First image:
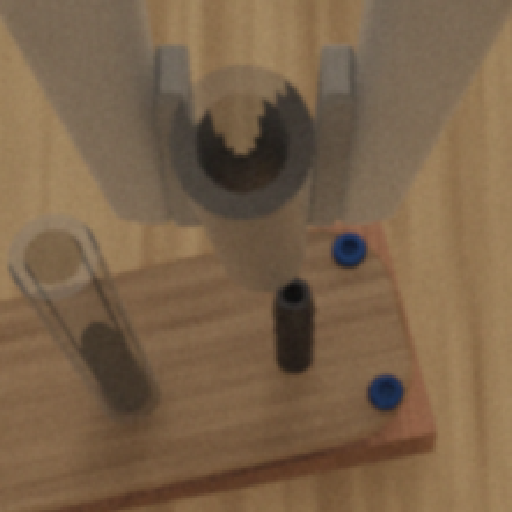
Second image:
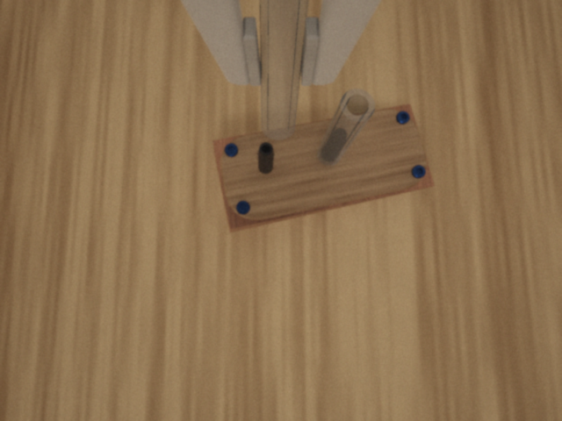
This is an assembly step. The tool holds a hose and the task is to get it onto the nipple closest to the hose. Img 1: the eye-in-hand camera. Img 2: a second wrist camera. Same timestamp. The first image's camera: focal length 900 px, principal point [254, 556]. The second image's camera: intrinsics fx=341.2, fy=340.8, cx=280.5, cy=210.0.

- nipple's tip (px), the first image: [293, 293]
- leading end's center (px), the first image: [262, 247]
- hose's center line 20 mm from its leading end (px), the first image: [255, 209]
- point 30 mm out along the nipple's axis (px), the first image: [290, 143]
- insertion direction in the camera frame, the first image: [0.05, 0.17, 0.98]
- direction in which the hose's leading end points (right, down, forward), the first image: [0.04, -0.17, 0.98]
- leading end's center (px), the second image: [278, 127]
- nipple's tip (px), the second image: [266, 148]
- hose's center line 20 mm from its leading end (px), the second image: [280, 67]
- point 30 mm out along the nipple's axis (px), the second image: [267, 104]
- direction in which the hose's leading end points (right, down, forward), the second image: [-0.04, 0.48, 0.88]
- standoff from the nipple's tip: 13.8 mm
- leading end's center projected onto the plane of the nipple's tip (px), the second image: [276, 145]
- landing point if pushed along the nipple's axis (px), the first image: [267, 303]
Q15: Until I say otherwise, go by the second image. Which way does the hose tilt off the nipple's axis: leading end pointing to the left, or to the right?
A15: right
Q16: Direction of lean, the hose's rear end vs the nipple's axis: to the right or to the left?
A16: left
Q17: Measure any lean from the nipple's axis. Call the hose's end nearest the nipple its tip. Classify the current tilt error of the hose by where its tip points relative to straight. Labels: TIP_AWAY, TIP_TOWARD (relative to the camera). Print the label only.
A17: TIP_TOWARD
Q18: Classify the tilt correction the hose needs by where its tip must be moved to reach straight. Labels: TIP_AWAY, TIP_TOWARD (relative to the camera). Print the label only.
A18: TIP_AWAY
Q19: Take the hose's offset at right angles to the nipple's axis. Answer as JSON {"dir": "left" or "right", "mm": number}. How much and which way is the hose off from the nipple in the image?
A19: {"dir": "right", "mm": 3.1}
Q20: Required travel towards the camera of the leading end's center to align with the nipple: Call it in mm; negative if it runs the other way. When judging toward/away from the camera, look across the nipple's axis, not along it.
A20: 1.5
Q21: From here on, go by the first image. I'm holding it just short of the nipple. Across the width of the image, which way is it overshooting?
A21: To the left.
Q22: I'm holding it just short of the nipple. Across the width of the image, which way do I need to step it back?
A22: To the right.
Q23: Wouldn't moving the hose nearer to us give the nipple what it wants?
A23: No
